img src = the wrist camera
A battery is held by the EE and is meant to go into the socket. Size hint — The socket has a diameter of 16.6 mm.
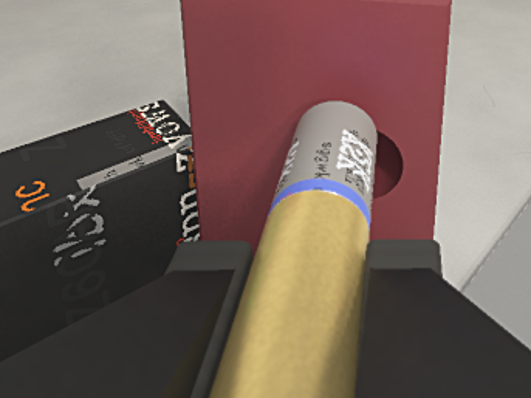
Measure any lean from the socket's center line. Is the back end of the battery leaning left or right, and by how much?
Right, 3°
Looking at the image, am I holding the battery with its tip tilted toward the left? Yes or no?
Yes
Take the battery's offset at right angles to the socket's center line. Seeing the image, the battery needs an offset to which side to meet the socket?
The right
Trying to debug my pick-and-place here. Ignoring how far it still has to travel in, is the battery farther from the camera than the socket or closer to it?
Closer
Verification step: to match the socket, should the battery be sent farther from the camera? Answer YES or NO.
YES
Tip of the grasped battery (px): (336, 135)
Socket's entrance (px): (360, 164)
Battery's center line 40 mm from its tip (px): (293, 353)
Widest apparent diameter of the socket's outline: 86 px
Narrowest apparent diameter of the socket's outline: 73 px
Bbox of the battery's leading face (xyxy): [296, 100, 376, 169]
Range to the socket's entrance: 11.1 cm
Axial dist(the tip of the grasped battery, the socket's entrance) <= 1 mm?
No
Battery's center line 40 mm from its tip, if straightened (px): (271, 351)
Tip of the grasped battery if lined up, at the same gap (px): (356, 183)
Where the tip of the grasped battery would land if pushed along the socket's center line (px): (341, 118)
